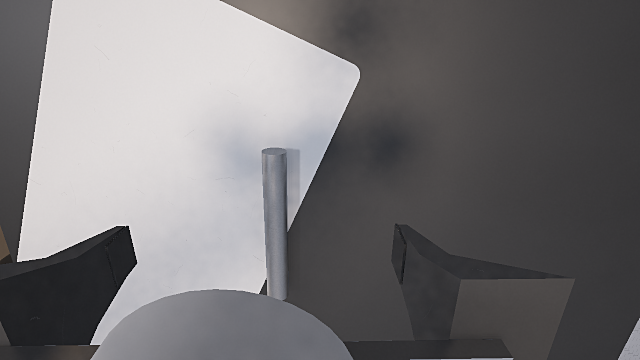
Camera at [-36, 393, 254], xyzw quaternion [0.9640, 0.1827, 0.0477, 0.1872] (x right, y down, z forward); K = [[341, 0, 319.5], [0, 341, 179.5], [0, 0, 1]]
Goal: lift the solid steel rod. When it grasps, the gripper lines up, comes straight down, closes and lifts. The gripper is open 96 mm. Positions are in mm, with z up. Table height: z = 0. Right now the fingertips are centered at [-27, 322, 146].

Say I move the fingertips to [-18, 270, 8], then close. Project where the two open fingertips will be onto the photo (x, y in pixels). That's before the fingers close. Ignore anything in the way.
[216, 204] and [336, 204]

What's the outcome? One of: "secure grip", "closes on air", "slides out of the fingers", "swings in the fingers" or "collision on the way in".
secure grip
